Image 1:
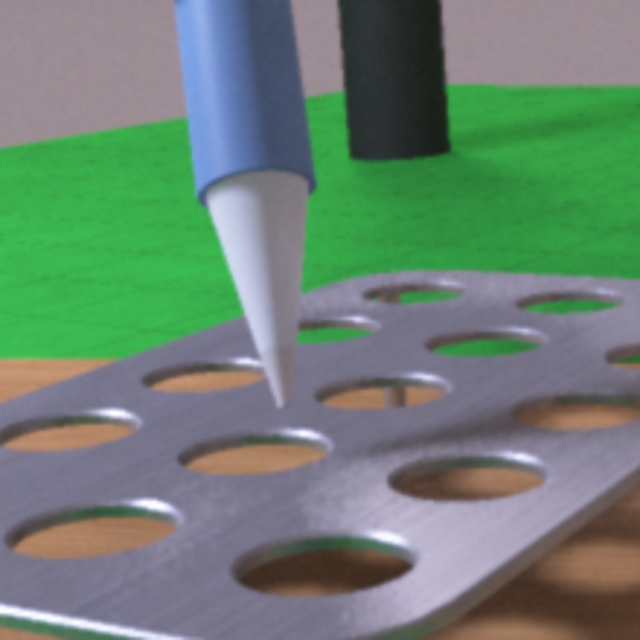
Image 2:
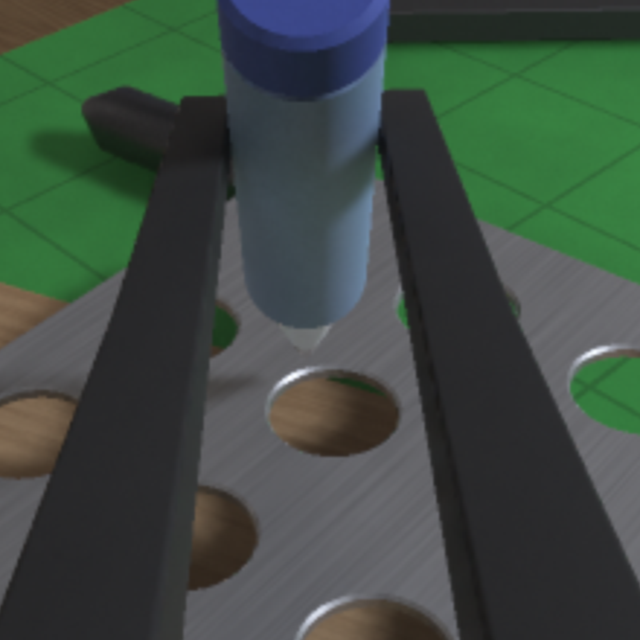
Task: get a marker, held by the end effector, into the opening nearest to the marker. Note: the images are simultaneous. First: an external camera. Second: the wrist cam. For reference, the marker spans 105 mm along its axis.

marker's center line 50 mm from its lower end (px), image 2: (304, 216)
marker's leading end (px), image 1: (285, 407)

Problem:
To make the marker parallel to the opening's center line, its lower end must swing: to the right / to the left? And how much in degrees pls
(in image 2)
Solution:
right, 1°

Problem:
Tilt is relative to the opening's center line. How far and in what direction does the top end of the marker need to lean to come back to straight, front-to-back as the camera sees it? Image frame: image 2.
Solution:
30° away from the camera
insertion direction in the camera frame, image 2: [0.06, 0.86, 0.51]
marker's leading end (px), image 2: (305, 352)
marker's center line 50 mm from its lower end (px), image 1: (243, 80)
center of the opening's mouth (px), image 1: (255, 451)
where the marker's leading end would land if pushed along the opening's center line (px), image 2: (306, 387)
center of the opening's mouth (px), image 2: (333, 409)

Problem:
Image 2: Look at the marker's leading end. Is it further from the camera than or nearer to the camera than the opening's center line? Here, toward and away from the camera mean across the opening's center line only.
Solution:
further
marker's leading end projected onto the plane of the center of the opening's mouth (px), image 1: (289, 458)
